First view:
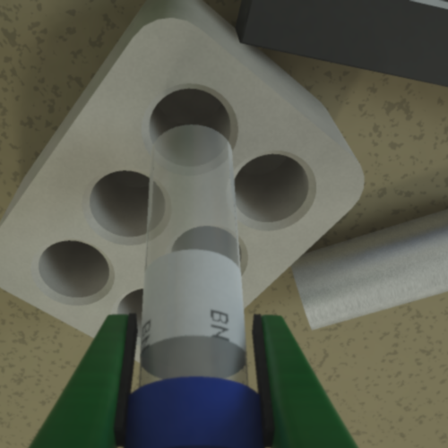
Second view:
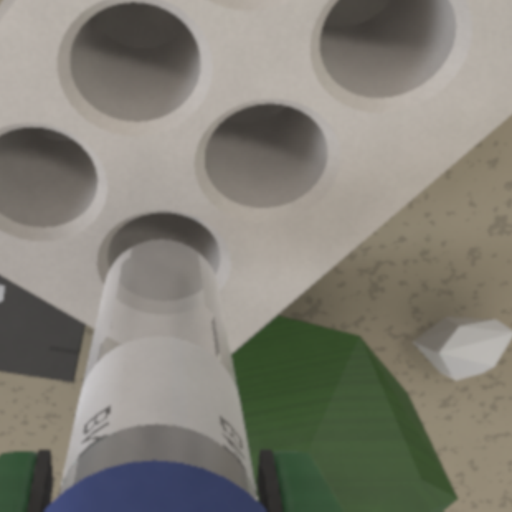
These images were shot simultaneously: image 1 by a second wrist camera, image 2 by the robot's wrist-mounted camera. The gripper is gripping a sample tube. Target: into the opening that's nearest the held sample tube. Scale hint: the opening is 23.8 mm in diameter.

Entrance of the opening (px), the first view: (190, 131)
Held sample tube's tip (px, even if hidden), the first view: (191, 153)
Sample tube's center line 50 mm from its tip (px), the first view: (193, 312)
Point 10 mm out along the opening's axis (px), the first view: (190, 145)
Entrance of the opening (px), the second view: (163, 264)
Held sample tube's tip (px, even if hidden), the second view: (161, 293)
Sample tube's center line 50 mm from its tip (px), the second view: (158, 451)
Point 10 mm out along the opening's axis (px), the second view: (163, 298)
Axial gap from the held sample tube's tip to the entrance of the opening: 10.8 mm
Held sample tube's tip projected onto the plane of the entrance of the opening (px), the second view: (161, 256)
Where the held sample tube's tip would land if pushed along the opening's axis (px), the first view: (191, 138)
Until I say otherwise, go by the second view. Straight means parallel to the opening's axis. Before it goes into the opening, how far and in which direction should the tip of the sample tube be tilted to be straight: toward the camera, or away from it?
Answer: 19° toward the camera
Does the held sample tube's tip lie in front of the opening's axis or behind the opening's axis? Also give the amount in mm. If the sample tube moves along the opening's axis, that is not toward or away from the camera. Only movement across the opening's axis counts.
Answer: In front, 2.1 mm
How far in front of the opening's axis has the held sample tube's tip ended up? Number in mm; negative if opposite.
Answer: 2.1
